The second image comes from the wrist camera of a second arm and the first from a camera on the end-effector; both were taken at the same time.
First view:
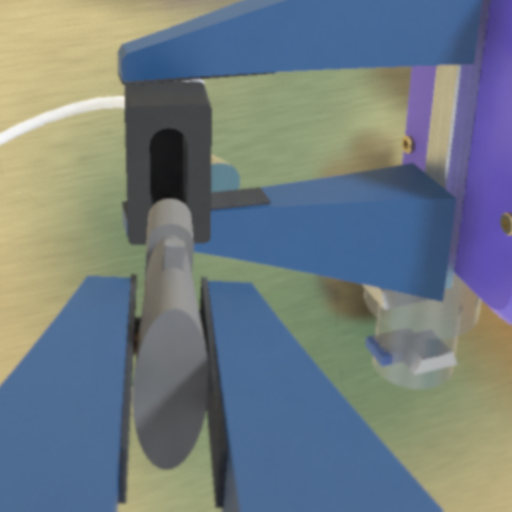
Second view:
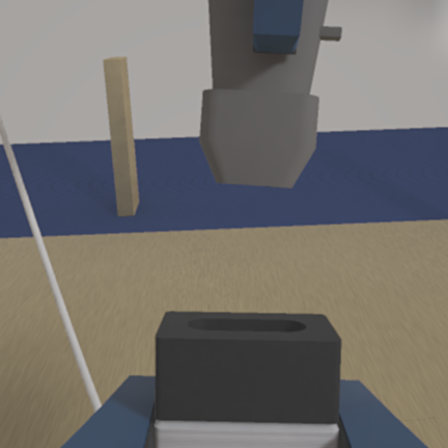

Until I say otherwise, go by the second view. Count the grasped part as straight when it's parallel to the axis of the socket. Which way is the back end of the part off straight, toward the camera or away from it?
Away from the camera, by 3°.

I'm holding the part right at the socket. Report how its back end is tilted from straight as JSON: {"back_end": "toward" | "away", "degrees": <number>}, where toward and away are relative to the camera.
{"back_end": "away", "degrees": 3}

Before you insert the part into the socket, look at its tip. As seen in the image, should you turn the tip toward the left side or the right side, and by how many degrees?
The right side, 3 degrees

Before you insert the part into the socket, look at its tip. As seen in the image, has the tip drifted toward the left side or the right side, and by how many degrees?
The left side, 3 degrees

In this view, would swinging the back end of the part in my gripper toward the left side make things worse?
No

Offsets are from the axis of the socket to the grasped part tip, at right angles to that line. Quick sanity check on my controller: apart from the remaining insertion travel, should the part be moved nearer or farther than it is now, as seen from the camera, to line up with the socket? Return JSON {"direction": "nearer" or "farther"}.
{"direction": "nearer"}

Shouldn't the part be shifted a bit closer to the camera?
Yes

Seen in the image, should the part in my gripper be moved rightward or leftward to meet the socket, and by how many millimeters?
Leftward, 0.8 mm
